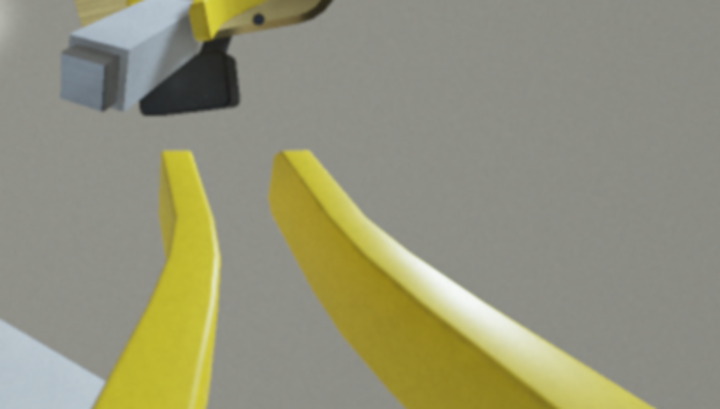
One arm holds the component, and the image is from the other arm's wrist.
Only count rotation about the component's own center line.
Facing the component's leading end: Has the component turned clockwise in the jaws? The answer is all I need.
Yes
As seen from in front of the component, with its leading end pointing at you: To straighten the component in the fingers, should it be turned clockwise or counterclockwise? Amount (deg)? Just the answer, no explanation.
Counterclockwise, 21.2 degrees
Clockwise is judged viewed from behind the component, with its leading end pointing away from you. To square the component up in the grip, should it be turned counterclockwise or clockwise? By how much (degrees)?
Clockwise, 21.2 degrees
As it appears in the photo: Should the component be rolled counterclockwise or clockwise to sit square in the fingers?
Counterclockwise
